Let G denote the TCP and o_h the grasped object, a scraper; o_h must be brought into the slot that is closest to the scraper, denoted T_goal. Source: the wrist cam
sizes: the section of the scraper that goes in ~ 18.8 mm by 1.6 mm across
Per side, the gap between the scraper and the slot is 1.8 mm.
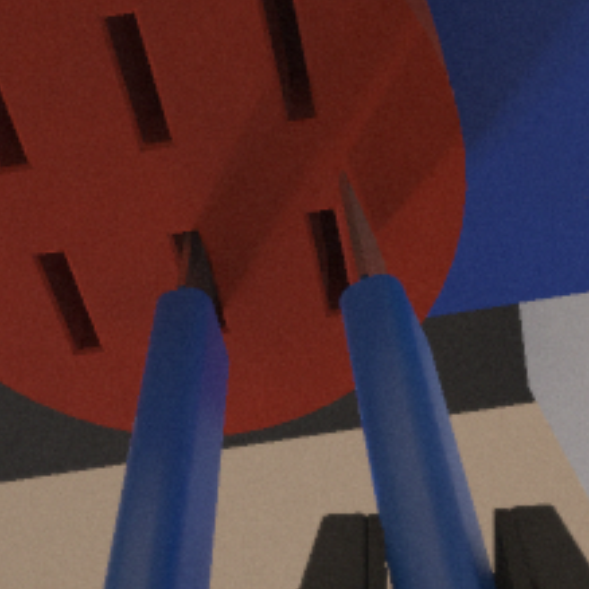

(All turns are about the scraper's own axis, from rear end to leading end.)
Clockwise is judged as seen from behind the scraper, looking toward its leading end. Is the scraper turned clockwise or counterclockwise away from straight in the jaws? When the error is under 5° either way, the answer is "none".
counterclockwise
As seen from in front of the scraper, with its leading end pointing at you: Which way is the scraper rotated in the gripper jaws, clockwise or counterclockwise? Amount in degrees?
20° clockwise
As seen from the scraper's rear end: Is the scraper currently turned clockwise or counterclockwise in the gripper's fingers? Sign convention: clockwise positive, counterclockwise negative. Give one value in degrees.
-20
